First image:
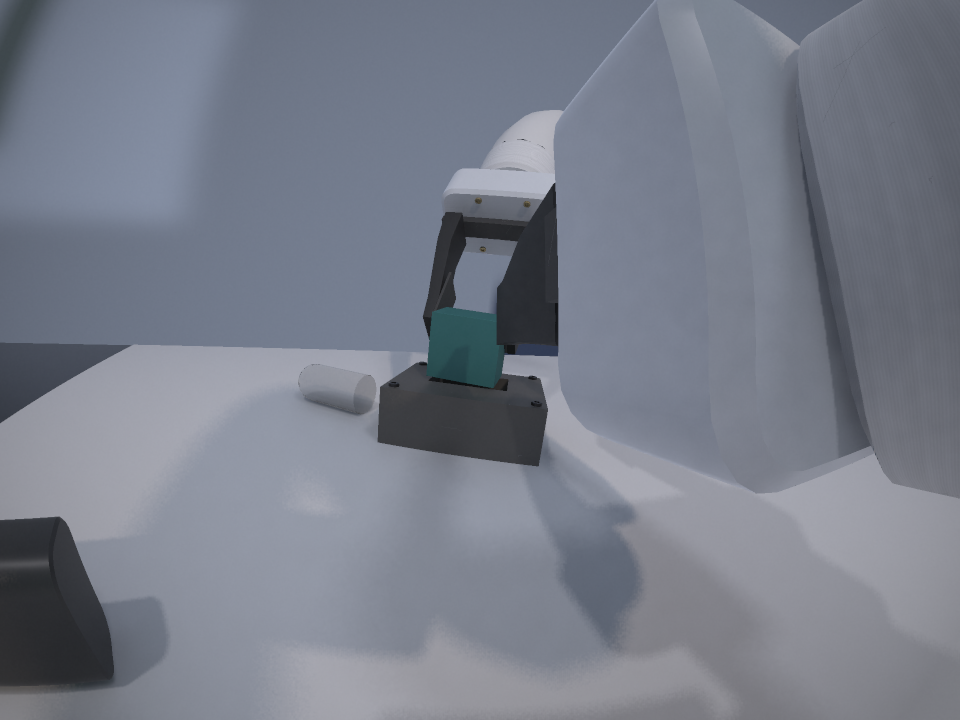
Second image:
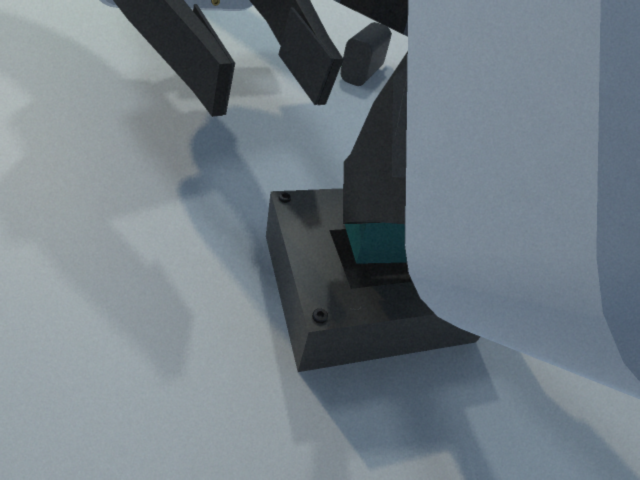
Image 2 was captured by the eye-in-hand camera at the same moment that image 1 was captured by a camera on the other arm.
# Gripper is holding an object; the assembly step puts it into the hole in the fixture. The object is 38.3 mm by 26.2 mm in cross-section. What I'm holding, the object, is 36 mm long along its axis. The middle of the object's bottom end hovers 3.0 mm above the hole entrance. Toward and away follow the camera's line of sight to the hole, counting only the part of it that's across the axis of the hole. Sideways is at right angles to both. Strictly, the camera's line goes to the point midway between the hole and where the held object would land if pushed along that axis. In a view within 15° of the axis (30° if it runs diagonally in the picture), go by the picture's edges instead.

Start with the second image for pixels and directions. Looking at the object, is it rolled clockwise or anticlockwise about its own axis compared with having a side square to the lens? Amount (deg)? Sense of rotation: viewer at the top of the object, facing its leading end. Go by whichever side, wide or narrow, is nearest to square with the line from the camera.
Anticlockwise, 27.3°

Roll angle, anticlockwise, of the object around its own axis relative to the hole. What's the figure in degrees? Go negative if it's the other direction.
-6.6

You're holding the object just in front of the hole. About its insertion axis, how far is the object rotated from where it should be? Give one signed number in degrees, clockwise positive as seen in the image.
+6.6°

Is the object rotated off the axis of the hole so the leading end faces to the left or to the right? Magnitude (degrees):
Right, 3.8°

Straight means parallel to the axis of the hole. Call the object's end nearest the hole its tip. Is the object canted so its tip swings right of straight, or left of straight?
Right

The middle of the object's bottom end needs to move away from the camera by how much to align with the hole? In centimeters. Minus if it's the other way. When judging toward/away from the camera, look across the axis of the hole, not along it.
-0.50

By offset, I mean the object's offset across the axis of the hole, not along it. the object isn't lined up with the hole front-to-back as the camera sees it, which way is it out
back, away from the camera

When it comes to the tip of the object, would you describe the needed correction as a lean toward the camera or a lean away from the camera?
Away

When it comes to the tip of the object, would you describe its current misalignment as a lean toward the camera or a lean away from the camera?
Toward
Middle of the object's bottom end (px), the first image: [465, 375]
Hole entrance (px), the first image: [470, 380]
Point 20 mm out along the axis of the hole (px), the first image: [474, 346]
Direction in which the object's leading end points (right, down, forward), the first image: [-0.12, 0.96, 0.25]
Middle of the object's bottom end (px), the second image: [393, 241]
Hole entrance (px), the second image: [388, 253]
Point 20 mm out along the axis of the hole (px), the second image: [402, 219]
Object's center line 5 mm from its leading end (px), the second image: [395, 232]
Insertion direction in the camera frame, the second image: [-0.16, 0.68, 0.71]
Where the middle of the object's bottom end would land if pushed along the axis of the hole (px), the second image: [391, 245]
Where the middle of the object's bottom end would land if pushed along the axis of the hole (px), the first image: [464, 380]
